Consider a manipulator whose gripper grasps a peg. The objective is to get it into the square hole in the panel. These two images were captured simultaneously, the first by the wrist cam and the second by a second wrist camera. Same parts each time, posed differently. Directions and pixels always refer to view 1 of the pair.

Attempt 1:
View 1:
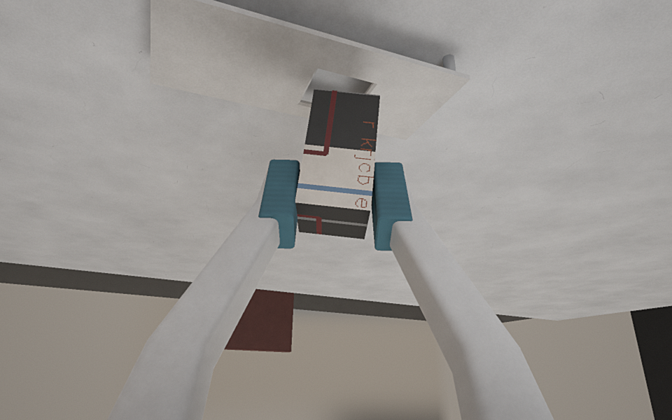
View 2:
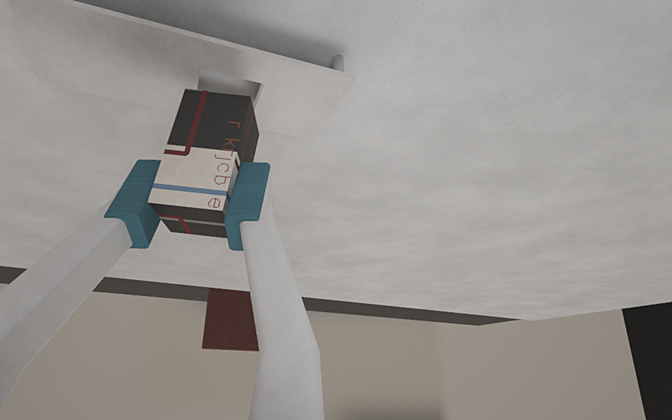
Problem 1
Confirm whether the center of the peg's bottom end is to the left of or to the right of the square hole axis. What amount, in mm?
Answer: right, 4.2 mm

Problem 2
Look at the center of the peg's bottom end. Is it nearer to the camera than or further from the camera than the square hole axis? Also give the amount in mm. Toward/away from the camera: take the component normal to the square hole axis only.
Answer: nearer, 14.2 mm

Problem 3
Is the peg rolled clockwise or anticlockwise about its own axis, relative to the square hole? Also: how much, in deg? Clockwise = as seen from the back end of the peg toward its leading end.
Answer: anticlockwise, 20 degrees

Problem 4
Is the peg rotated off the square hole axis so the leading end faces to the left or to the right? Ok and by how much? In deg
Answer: right, 5 degrees

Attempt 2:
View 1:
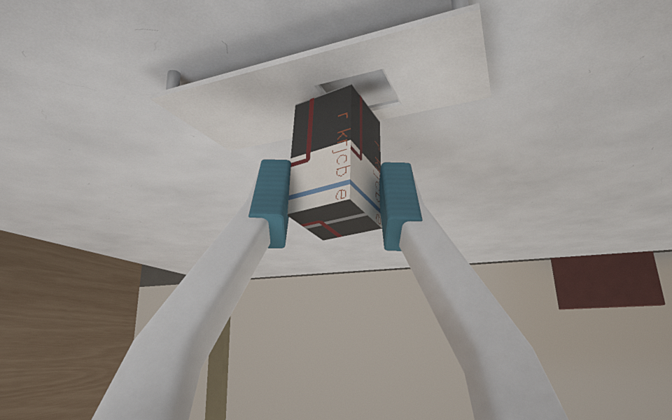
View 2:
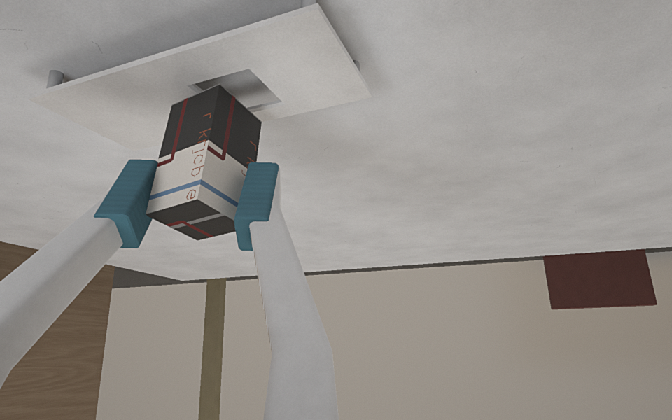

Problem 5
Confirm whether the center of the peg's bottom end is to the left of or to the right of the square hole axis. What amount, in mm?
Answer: left, 8.5 mm

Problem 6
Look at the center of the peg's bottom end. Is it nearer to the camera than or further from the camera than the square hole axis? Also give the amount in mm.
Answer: further, 2.6 mm

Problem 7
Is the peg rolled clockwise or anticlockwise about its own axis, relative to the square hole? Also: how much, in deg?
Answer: anticlockwise, 8 degrees

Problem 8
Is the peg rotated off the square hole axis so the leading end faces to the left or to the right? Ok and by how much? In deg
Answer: right, 2 degrees

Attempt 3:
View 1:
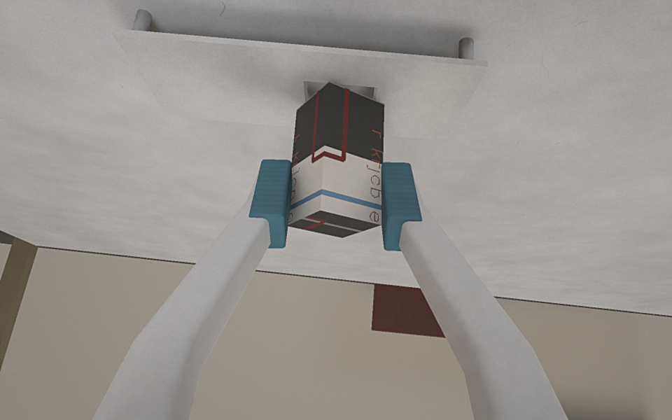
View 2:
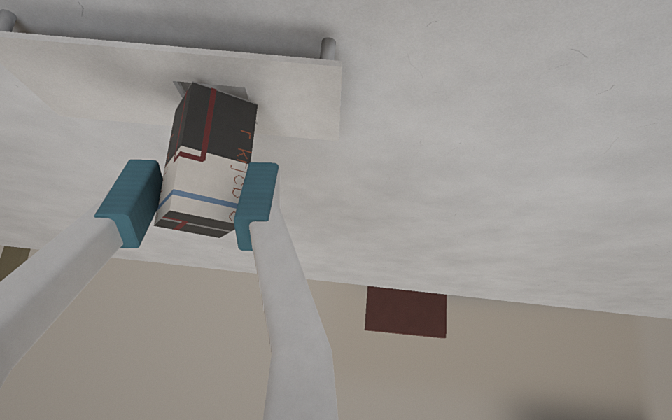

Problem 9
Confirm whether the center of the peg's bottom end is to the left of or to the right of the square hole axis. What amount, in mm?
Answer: right, 0.1 mm

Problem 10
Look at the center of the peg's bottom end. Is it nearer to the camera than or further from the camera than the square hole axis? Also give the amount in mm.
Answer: nearer, 2.5 mm

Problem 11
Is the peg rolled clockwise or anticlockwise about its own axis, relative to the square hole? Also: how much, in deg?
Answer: clockwise, 32 degrees

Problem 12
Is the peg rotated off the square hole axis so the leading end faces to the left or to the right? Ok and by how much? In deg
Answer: left, 2 degrees

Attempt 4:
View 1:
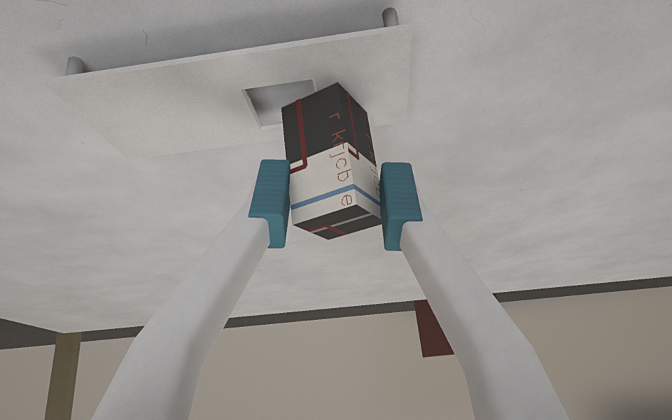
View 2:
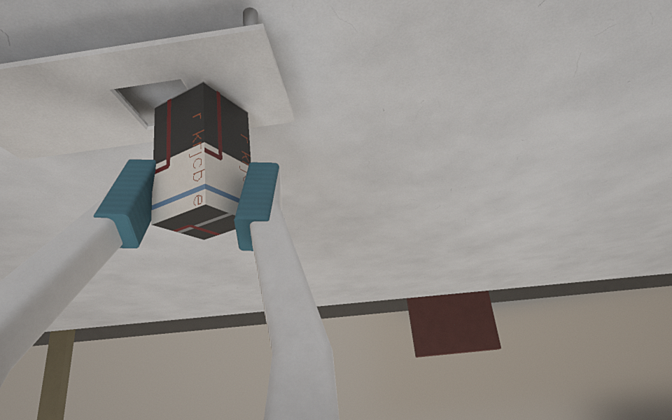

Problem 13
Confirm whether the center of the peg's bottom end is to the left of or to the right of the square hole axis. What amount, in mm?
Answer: right, 15.2 mm

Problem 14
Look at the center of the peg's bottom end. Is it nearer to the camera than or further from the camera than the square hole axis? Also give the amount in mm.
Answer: further, 0.2 mm

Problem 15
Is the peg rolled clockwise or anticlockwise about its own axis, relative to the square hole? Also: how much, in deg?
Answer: anticlockwise, 23 degrees

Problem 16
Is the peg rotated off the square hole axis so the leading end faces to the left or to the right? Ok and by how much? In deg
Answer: left, 2 degrees

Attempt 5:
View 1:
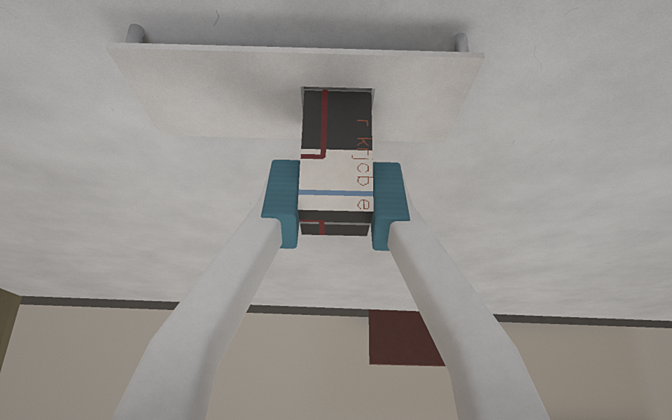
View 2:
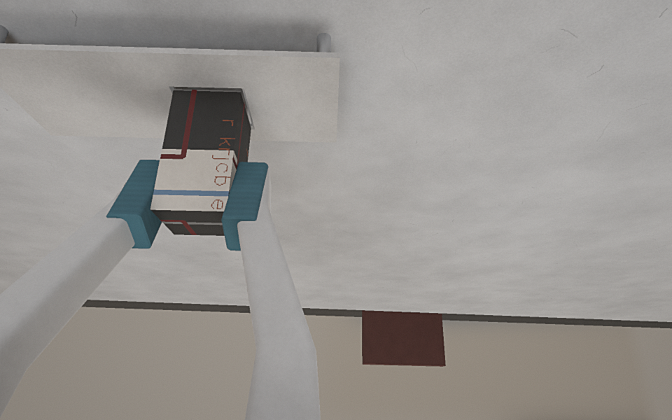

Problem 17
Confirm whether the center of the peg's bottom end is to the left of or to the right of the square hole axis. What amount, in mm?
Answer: 0.0 mm

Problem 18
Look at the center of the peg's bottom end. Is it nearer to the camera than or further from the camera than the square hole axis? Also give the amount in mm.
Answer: 0.0 mm

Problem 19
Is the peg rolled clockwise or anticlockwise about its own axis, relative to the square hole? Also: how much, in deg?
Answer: 0 degrees

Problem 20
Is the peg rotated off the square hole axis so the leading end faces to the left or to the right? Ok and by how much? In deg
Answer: 0 degrees

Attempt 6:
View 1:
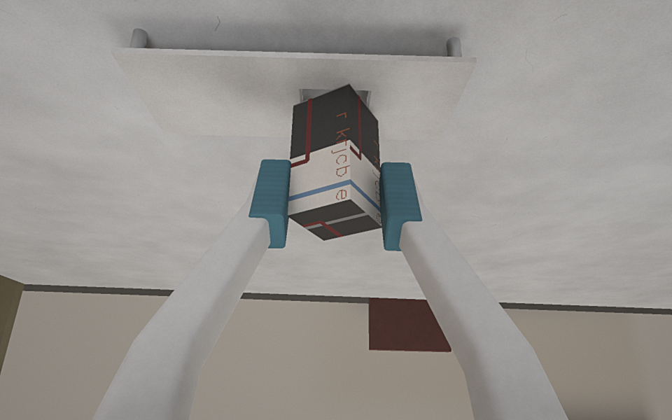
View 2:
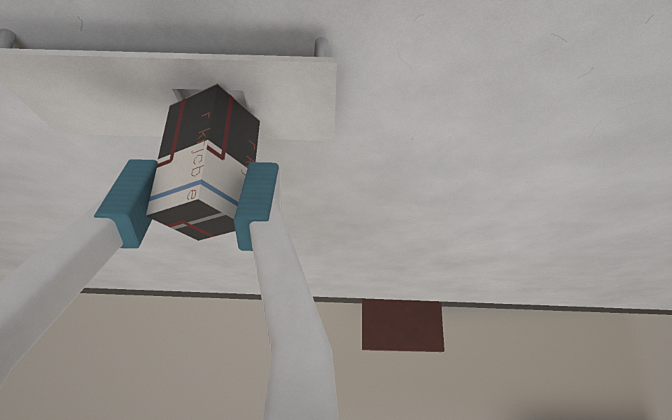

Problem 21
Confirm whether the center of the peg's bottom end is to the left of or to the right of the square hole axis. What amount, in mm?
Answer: right, 0.8 mm

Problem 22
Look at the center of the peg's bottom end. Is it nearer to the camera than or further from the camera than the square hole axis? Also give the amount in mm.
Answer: nearer, 2.8 mm

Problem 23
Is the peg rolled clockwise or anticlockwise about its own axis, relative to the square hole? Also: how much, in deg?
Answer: anticlockwise, 31 degrees

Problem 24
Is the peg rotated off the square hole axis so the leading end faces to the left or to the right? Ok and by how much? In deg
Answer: left, 1 degree
